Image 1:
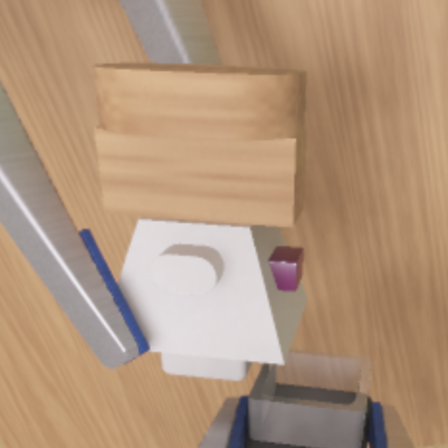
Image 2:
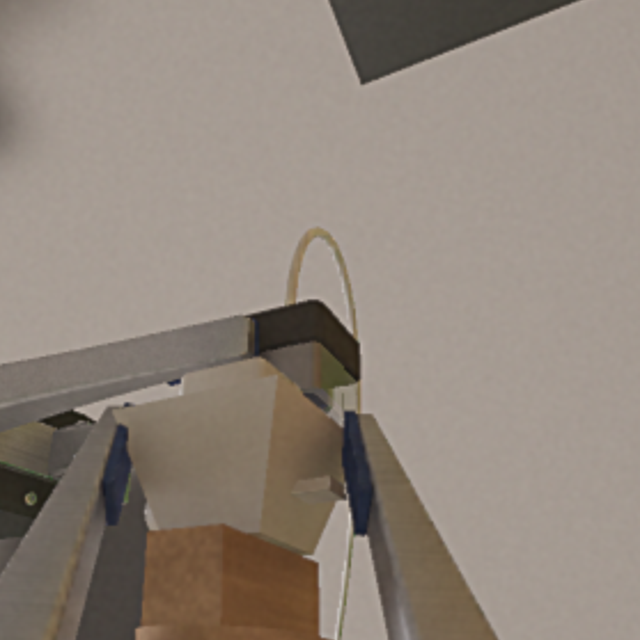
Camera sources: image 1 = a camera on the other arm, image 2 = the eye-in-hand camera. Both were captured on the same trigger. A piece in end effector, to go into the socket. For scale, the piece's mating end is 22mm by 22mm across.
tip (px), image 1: (213, 358)
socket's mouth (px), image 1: (313, 376)
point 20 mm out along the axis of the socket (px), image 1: (317, 305)
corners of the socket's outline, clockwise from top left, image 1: (278, 351), (362, 360), (354, 405), (259, 394)
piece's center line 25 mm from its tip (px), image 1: (210, 268)
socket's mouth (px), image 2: (288, 414)
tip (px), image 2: (242, 382)
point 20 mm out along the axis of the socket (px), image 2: (288, 486)
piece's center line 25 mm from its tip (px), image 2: (240, 485)
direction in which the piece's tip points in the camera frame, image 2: [0.04, -0.92, 0.38]
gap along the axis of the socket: 1.7 mm
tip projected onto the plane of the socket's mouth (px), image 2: (242, 376)
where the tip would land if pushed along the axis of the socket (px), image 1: (214, 364)
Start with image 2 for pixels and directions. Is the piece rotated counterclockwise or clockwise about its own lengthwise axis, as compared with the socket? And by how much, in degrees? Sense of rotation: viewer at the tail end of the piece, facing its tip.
1° counterclockwise
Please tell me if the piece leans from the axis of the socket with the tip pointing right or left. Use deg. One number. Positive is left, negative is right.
+1
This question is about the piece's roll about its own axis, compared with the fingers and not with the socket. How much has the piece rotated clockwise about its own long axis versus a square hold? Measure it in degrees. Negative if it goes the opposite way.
-30
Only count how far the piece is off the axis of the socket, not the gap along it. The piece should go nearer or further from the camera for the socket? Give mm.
Further, 24.7 mm.
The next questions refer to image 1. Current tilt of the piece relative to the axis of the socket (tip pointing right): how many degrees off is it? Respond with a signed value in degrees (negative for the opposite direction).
0
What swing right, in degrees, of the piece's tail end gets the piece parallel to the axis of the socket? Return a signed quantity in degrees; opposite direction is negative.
0
